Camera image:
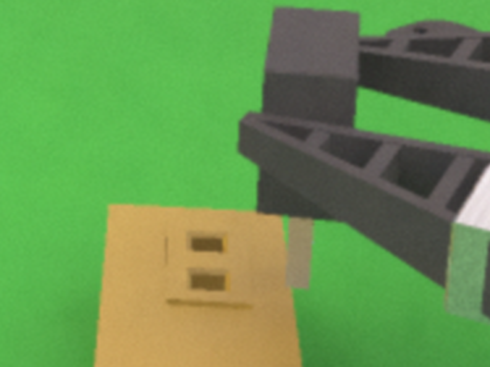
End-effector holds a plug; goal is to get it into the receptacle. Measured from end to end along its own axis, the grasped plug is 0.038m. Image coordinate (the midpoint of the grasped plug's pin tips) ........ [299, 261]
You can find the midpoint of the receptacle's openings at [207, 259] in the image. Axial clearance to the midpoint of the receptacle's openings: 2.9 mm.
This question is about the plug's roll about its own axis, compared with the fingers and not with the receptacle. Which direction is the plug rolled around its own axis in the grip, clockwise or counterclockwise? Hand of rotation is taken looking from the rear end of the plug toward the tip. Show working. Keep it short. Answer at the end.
Across its tip, its midline runs from [287, 260] to [311, 262]
Square in the fingers, that would run from [288, 258] to [310, 264]
So it's rolled about 18° counterclockwise
So: counterclockwise
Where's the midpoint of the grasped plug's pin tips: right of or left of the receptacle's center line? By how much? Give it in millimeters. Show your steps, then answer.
Tip at [299, 261], receptacle at [207, 259]
Gap along the axis ≈ 2.9 mm
Pushed straight in, it lands at [298, 277]
Its miss has a component of 91.2 px right
Scale that way ≈ 6.43 px/mm
Offset = 91.2 / 6.43 = 14.2 mm
So: right, 14.2 mm
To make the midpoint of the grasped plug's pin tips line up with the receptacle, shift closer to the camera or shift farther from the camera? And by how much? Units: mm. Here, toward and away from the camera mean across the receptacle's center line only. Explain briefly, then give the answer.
Tip at [299, 261], receptacle at [207, 259]
Gap along the axis ≈ 2.9 mm
Pushed straight in, it lands at [298, 277]
Its miss has a component of 9.4 px closer to the camera
Scale that way ≈ 3.19 px/mm
Offset = 9.4 / 3.19 = 2.9 mm
So: farther, 2.9 mm
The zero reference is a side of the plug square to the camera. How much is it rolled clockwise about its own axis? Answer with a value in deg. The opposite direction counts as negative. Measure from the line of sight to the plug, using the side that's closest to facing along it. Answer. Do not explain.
1
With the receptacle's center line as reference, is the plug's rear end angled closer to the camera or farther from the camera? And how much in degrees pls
closer, 1°
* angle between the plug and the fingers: 90°
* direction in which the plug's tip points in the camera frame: [0.03, 0.93, 0.35]
